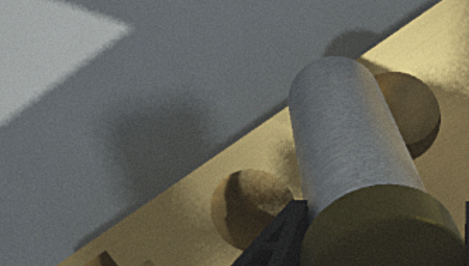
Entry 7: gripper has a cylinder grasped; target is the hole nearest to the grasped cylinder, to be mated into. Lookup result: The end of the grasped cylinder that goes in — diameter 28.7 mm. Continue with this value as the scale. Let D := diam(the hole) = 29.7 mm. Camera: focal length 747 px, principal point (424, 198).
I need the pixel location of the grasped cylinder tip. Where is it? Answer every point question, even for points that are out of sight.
(334, 100)
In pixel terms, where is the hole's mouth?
(394, 118)
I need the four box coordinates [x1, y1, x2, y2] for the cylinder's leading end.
[287, 56, 379, 142]
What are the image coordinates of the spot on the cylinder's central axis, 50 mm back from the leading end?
(356, 173)
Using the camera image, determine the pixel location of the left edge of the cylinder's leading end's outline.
(288, 104)
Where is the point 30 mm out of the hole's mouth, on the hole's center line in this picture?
(386, 134)
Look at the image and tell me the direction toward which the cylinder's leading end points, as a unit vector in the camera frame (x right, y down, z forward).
[-0.21, -0.49, 0.85]
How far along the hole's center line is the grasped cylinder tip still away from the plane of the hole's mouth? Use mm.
Hard to tell when looking along the axis: roughly 0 to 17 mm. A side view would help.
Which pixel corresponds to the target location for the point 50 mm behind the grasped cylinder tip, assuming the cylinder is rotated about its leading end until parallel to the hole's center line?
(304, 126)
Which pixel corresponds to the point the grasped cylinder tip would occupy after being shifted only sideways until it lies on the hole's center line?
(393, 120)
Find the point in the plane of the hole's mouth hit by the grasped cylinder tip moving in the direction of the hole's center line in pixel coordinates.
(337, 98)
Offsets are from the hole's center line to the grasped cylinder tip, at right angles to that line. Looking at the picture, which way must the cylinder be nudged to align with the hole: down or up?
Down
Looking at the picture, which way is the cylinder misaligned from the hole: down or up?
Up
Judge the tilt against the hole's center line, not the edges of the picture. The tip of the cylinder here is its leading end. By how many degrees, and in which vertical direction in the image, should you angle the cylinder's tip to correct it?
15° down
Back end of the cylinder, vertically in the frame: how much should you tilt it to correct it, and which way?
15°, up
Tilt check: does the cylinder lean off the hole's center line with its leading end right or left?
left
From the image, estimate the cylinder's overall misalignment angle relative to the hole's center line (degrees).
21 degrees
